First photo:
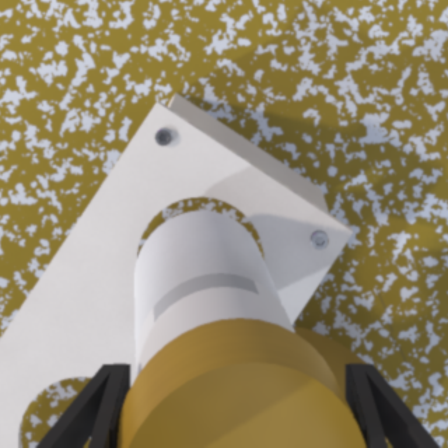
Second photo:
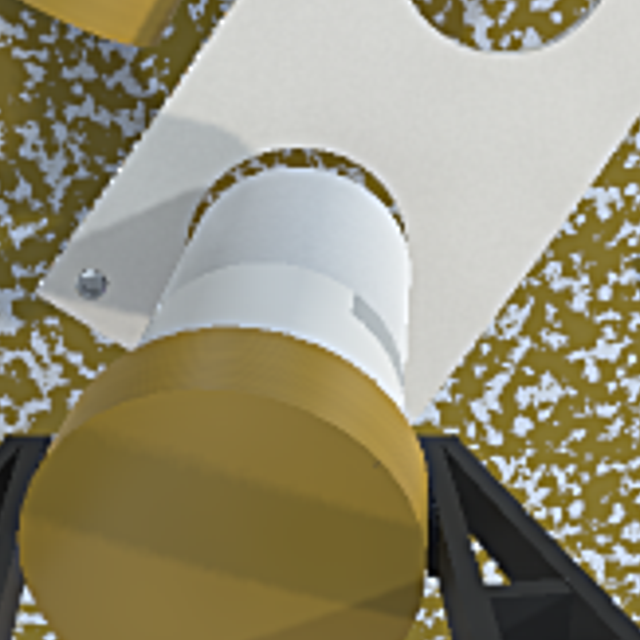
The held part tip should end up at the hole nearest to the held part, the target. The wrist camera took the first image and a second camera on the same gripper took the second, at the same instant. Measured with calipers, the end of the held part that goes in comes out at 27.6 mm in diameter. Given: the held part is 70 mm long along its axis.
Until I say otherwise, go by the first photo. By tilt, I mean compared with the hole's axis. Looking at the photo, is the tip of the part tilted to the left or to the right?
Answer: To the left.
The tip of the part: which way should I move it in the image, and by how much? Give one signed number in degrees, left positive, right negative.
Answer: -8°
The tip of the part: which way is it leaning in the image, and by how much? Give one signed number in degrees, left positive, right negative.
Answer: 8°
